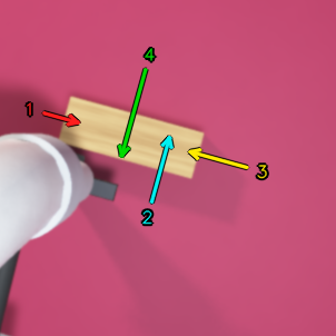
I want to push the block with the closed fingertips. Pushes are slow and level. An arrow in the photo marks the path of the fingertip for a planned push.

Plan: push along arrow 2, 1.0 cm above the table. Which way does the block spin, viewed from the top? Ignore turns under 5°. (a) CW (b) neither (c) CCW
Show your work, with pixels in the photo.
The push goes from (151, 202) to (169, 137).
In the photo, it goes mostly up.
The center of mass is at (132, 137).
The push's line passes right of the center of mass.
Pushing up, right of the center of mass, turns it counterclockwise.
Answer: c
